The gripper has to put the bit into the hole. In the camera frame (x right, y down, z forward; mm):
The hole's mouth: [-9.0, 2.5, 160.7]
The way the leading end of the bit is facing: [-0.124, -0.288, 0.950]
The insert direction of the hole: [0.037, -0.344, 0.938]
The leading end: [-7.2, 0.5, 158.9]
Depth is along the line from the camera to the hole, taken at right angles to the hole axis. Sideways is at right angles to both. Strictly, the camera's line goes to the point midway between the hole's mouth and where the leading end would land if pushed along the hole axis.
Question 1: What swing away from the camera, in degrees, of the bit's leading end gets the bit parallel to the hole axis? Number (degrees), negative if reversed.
-5

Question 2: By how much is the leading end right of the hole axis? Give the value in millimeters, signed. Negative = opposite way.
1

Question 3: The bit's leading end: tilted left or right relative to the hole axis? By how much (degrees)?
Left, 8 degrees

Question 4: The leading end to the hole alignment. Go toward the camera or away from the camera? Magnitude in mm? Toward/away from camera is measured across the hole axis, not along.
Away, 3 mm
